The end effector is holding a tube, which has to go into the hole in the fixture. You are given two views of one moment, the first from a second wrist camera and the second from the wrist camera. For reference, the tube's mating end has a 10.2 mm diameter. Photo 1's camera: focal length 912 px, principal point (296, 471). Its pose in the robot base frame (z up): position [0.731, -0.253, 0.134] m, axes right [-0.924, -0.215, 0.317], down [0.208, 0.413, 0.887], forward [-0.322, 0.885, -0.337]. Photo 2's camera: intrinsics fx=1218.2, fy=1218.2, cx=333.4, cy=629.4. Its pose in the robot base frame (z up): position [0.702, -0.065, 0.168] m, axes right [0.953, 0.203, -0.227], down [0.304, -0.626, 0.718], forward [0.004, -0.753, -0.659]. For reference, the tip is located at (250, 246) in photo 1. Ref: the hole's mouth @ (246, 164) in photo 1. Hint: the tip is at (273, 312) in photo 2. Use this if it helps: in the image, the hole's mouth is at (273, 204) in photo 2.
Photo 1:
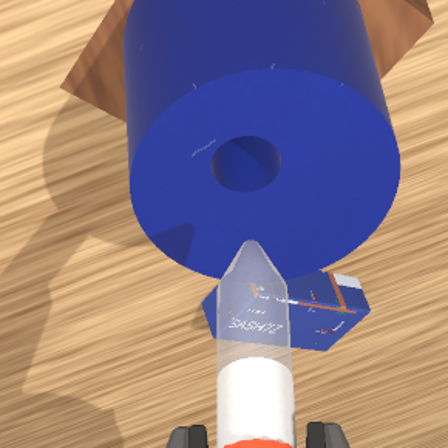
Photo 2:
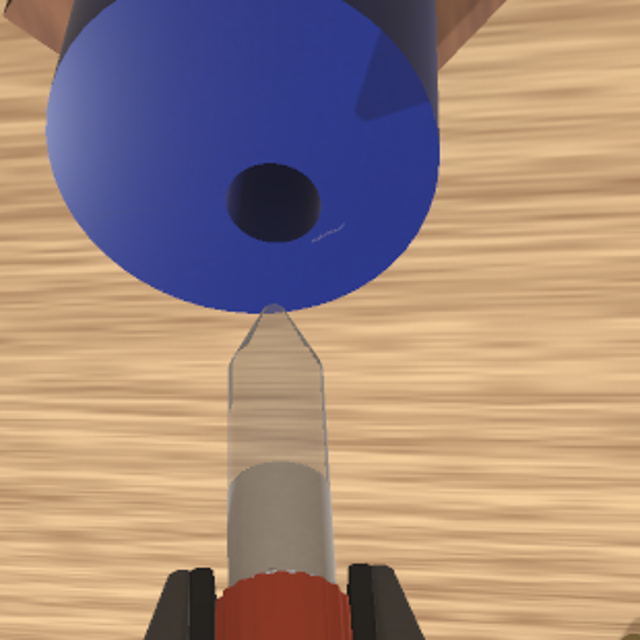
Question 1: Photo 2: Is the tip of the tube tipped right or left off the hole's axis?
left

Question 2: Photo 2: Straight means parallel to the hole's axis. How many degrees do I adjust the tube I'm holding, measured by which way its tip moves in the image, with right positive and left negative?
5°

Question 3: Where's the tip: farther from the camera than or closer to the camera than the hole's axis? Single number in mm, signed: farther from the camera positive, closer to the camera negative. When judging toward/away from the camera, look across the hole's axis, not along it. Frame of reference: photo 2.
+0.2
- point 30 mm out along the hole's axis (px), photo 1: (266, 308)
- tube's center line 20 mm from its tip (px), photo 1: (254, 350)
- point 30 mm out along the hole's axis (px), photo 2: (257, 389)
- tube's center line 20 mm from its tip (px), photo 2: (277, 452)
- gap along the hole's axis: 18.0 mm
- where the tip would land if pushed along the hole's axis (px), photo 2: (282, 206)
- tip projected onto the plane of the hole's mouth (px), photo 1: (239, 163)
